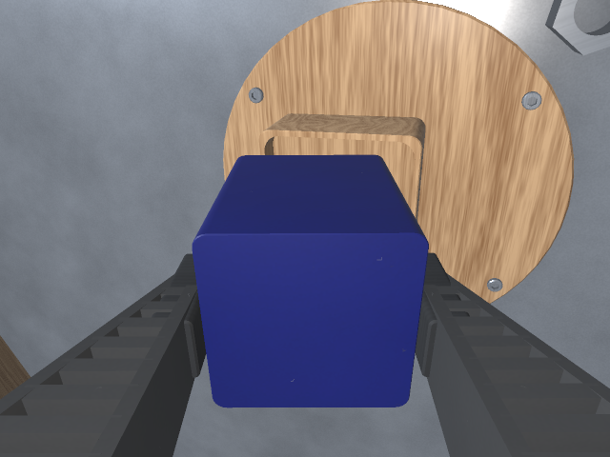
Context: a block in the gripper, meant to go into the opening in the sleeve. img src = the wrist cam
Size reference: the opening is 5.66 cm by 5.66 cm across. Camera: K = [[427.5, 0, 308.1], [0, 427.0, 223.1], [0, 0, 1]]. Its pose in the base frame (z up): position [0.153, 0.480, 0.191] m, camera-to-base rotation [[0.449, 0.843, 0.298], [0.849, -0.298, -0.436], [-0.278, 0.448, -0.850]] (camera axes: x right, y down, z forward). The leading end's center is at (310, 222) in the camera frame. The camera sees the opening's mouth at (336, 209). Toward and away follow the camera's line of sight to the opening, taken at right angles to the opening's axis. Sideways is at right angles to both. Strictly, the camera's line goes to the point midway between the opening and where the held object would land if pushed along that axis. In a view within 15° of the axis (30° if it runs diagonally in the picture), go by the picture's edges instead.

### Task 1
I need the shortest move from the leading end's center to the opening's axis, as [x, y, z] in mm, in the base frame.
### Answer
[3.8, 5.1, 0.0]
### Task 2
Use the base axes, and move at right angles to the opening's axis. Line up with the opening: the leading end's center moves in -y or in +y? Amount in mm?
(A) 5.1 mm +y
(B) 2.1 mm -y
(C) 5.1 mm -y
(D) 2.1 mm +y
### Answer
A
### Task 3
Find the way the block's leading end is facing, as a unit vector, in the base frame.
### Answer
[-0.09, -0.27, -0.96]
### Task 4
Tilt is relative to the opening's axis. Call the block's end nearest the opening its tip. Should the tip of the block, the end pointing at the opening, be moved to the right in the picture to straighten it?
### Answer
Yes
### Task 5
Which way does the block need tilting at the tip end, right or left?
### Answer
Right
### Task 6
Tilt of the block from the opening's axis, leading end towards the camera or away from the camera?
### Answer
away
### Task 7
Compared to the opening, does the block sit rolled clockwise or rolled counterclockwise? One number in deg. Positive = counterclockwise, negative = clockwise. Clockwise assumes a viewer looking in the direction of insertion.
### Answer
-1
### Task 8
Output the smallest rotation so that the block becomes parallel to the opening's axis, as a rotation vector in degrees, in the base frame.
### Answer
[15, -5, 0]
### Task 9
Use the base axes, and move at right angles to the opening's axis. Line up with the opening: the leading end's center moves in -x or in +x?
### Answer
+x
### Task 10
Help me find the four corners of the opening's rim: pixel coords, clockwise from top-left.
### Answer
(263, 135), (416, 142), (405, 278), (273, 261)
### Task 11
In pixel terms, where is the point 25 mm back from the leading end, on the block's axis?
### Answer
(310, 256)
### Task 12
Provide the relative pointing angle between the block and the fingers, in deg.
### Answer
0
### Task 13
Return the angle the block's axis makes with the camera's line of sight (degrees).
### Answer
25
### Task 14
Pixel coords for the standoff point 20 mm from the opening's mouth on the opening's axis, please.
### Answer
(323, 233)
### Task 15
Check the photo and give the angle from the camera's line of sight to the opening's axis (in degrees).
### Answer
28
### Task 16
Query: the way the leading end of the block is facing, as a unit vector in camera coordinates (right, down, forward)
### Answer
[0.00, -0.42, 0.91]
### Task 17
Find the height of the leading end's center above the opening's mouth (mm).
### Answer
15.7
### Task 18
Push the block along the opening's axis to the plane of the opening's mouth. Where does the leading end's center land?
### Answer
(321, 205)
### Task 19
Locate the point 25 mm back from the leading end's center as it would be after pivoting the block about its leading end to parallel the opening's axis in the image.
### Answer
(288, 258)
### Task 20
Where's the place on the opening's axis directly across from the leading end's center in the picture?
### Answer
(326, 227)
